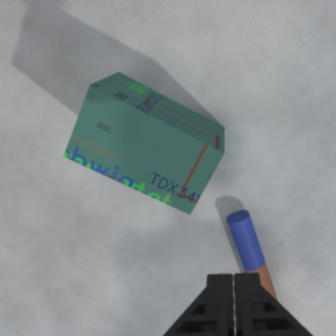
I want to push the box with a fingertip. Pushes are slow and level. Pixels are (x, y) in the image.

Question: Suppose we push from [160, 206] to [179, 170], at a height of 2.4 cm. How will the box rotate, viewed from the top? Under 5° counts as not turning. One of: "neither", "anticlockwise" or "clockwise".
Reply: anticlockwise
